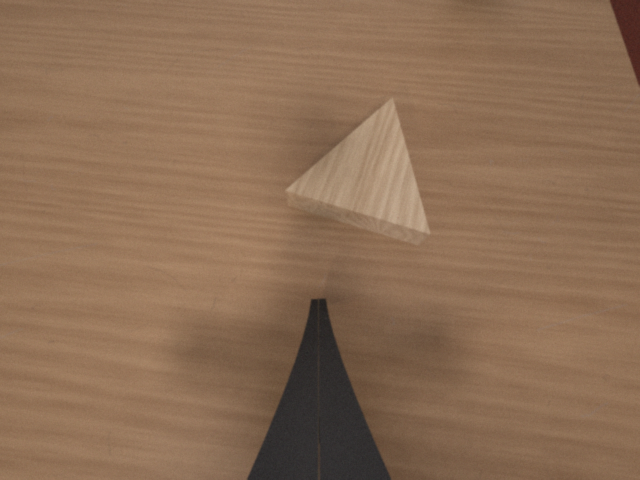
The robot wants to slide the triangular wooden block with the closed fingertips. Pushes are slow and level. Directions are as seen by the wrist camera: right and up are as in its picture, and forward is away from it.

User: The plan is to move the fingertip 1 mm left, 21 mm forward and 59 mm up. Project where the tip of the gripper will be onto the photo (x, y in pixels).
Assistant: (316, 188)

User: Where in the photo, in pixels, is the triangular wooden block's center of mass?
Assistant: (366, 178)

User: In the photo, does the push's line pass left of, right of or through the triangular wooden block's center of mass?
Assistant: Left of it

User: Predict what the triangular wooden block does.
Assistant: It slides, and turns clockwise by about 20° (seen from above).
